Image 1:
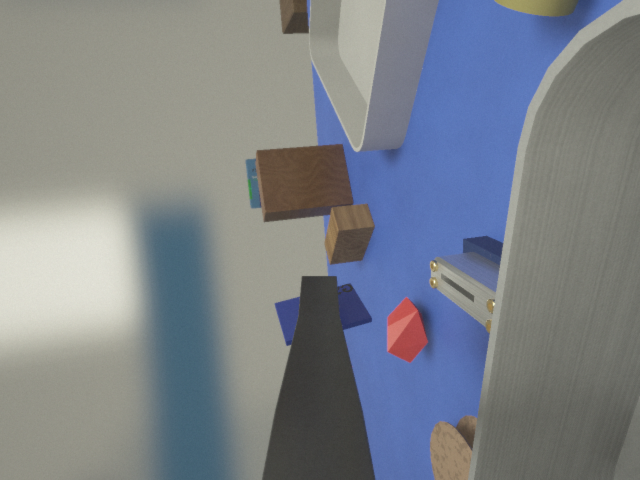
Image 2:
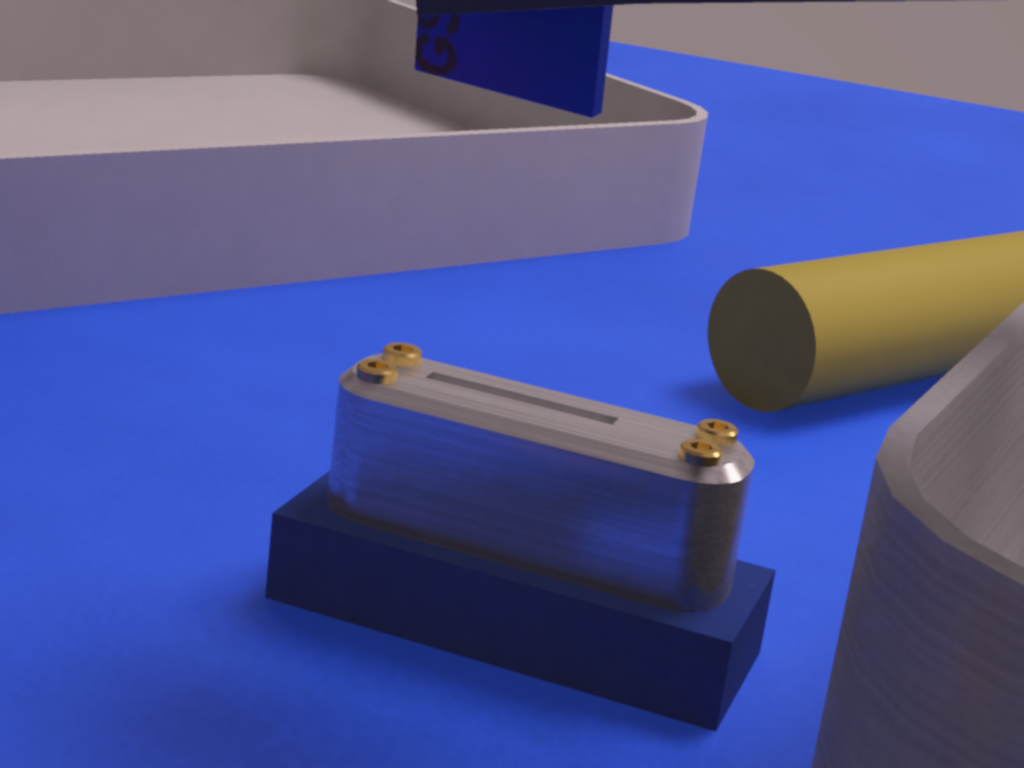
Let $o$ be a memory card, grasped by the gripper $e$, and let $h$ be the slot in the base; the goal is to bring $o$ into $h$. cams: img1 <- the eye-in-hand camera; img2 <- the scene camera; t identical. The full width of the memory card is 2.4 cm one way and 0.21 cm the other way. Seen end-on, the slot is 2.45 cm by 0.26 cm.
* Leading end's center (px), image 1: (360, 301)
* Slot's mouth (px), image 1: (456, 286)
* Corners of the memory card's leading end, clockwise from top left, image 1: (350, 282), (371, 317), (372, 321), (351, 287)
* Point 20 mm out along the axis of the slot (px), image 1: (408, 294)
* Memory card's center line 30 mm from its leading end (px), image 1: (285, 321)
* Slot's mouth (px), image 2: (521, 397)
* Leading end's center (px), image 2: (505, 92)
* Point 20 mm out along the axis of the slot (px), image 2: (542, 240)
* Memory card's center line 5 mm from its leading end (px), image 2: (509, 49)
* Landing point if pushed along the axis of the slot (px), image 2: (468, 392)
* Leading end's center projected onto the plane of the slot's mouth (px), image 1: (448, 287)
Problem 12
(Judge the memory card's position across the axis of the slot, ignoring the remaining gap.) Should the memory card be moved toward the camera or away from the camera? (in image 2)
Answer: away from the camera
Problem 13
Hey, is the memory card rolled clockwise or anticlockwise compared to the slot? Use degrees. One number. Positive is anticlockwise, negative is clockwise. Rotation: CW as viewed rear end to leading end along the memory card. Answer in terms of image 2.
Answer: -10.1
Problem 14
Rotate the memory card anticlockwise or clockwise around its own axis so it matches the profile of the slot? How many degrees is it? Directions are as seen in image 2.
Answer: Anticlockwise, 10.1°
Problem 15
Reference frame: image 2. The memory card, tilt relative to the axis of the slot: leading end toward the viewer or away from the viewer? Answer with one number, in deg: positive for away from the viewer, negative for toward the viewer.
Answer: 6.6
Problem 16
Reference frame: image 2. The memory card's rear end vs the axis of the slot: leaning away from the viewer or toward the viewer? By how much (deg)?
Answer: Toward, 6.6°
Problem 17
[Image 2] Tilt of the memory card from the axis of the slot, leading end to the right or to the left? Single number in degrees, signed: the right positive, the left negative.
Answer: 2.0
